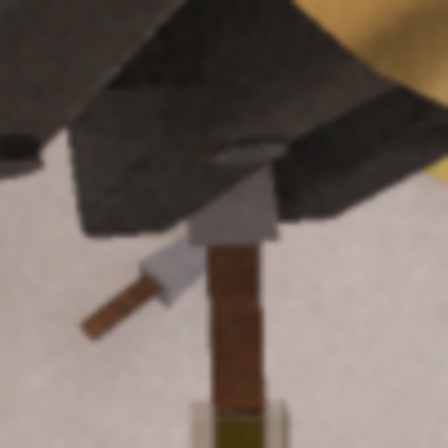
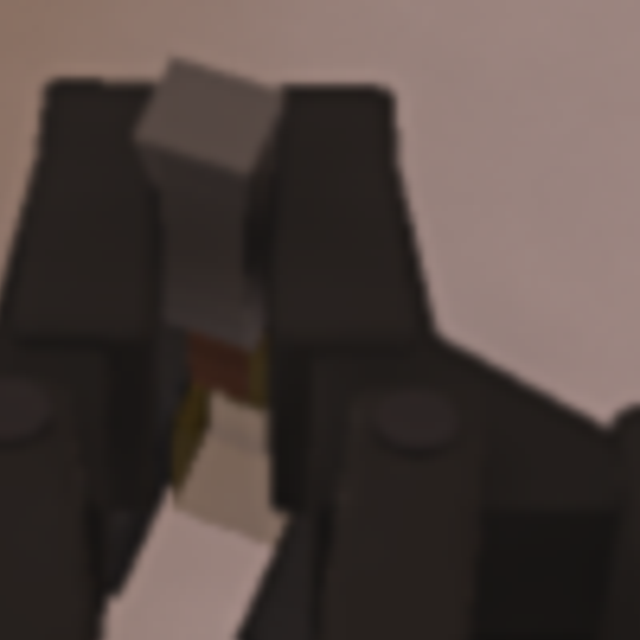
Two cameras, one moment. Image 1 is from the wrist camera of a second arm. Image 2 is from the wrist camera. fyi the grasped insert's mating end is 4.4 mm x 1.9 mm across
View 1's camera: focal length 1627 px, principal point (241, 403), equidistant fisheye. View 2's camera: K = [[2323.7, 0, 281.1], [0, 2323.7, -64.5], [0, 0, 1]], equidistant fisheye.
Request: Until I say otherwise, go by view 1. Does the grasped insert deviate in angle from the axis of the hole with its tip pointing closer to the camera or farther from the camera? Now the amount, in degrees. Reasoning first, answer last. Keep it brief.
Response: If it were straight, the grasped insert would be seen about 74° from end-on
It's seen about 72° from end-on
Its rear end leans 74 - 72 = 2° closer to the camera, so its tip points farther from the camera
Answer: farther, 2 degrees
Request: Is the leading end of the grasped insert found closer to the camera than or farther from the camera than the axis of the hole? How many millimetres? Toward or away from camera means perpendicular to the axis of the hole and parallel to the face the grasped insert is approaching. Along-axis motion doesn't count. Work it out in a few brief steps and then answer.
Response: View 1: tip at (238, 407), hole at (239, 409)
View 2: tip at (224, 383), hole at (263, 318)
Let g be the gap along the axis, d the offset away from view 1's camera, and s the offset to the right in view 1
s ≈ 0.0 mm
In view 1 it looks 0.2 mm out along the axis: 0.96 g + 0.28 d = 0.2
In view 2 it looks -4.9 mm out along the axis: 0.46 g + 0.83 d - 0.31 s = -4.9
Solving: g = 2.3 mm, d = -7.2 mm
Answer: closer, 7.2 mm
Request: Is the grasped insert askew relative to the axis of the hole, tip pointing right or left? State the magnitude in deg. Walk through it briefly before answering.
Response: Tip at (238, 407)
10 mm back along its center line: (234, 287)
If it were straight, that would be at (237, 286)
The difference has a component of 3.0 px left
At about 12.56 px/mm, that's 3.0 / 12.56 = 0.2 mm
Its rear end leans asin(0.2 / 10) = 1° that way, so its tip points right
Answer: right, 1 degree
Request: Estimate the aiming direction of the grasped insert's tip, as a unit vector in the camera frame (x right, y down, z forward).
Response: [0.03, 0.95, 0.30]
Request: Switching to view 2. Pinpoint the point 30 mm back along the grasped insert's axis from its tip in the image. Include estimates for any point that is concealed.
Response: (213, 180)
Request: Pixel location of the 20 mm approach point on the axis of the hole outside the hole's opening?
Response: (271, 183)
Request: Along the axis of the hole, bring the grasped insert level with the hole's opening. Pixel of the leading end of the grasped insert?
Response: (223, 396)
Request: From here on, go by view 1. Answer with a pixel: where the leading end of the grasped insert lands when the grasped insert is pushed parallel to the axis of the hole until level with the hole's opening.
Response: (238, 433)
